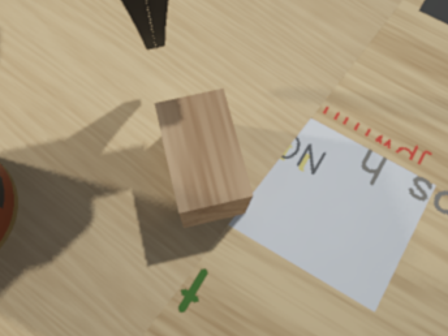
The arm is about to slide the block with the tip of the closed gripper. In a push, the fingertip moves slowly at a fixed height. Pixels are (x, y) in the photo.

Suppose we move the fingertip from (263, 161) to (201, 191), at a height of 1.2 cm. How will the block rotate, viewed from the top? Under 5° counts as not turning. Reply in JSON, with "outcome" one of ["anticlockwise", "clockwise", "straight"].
{"outcome": "clockwise"}
